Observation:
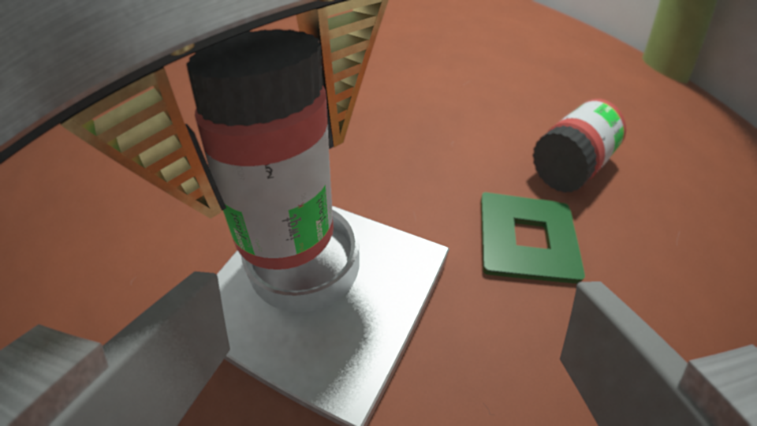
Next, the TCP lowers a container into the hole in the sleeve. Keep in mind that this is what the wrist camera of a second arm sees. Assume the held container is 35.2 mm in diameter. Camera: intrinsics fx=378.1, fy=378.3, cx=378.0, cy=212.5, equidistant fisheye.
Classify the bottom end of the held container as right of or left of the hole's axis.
Left

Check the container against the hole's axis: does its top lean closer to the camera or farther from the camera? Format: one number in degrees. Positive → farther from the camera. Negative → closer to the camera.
1
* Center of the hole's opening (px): [298, 243]
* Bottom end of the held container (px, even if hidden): [283, 232]
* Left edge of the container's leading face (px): [240, 242]
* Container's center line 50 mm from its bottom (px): [260, 104]
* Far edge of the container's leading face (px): [276, 203]
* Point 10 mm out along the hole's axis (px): [294, 225]
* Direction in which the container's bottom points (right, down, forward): [-0.04, 0.71, 0.71]
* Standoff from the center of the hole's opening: 7.7 mm
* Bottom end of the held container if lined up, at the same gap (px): [295, 230]
